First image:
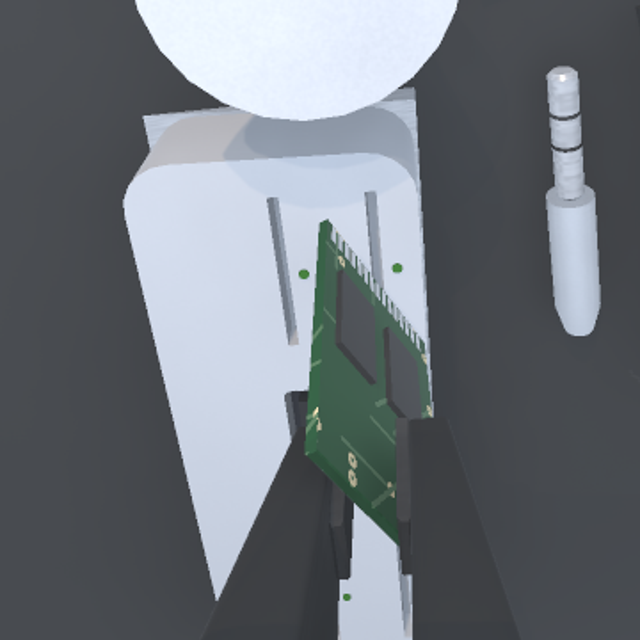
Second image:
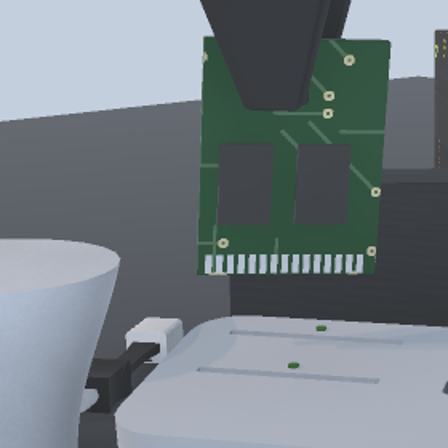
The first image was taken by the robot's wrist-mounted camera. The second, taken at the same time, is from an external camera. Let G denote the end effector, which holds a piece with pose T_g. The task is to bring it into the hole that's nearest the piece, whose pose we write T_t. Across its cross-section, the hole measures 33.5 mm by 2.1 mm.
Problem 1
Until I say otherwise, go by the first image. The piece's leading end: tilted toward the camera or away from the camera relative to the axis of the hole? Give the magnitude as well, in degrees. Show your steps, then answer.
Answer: Leading end at [374, 285]
30 mm back along its center line: [380, 431]
If it were straight, that would be at [371, 416]
The difference has a component of 16.6 px away from the camera
At about 5.5 px/mm, that's 16.6 / 5.5 = 3.0 mm
Its tail end leans asin(3.0 / 30) = 6° that way, so its leading end points toward the camera
Answer: 6 deg toward

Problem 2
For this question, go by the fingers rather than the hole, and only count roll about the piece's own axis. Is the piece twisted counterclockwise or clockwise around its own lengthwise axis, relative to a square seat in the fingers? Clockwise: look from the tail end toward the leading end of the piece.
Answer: counterclockwise

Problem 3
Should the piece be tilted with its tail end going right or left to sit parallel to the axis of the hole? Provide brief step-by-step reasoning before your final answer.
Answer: Leading end at [374, 285]
30 mm back along its center line: [380, 431]
If it were straight, that would be at [371, 416]
The difference has a component of 8.6 px right
At about 7.27 px/mm, that's 8.6 / 7.27 = 1.2 mm
Its tail end leans asin(1.2 / 30) = 2° that way, so its leading end points left
Answer: left

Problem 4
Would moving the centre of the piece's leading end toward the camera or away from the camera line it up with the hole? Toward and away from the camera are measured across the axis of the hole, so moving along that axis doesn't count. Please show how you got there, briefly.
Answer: The first image: leading end at [374, 285], hole at [377, 268]
The second image: leading end at [286, 273], hole at [315, 337]
Let g be the gap along the axis, d the offset away from the first image's camera, and s the offset to the right in the first image
s ≈ -0.3 mm
In the first image it looks 2.8 mm out along the axis: 0.57 g + 0.82 d = 2.8
In the second image it looks 12.0 mm out along the axis: 0.93 g - 0.15 d + 0.35 s = 12.0
Solving: g = 12.2 mm, d = -5.1 mm
Answer: away

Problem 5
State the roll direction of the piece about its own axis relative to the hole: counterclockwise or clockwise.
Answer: counterclockwise
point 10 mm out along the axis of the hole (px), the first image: [376, 301]
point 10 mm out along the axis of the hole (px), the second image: [312, 286]
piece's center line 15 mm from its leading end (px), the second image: [290, 195]
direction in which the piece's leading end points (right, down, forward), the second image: [-0.06, 0.93, 0.35]
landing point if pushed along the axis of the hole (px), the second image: [289, 335]
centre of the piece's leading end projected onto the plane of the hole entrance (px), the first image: [375, 246]

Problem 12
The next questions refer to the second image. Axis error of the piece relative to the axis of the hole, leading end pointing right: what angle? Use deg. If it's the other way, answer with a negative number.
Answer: -6

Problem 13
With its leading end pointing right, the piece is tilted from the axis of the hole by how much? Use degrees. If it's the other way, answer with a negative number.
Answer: -6
